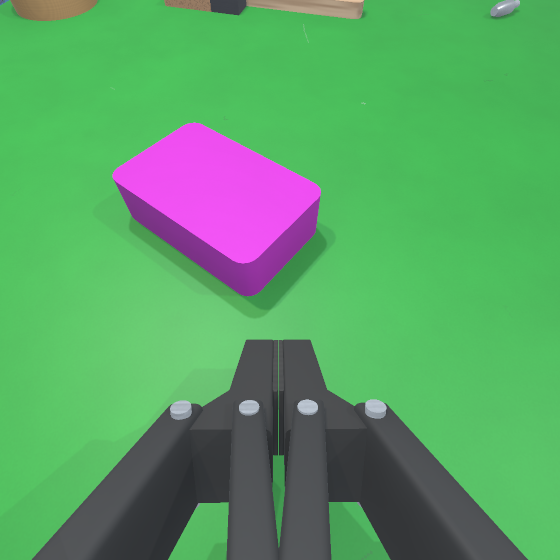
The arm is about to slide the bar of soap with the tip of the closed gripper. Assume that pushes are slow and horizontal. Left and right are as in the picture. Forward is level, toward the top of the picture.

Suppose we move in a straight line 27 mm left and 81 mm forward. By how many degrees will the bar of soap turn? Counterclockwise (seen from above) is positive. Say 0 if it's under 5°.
0

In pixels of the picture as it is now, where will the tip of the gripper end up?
(218, 194)

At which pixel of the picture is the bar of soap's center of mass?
(218, 202)

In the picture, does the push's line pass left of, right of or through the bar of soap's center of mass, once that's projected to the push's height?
Through it
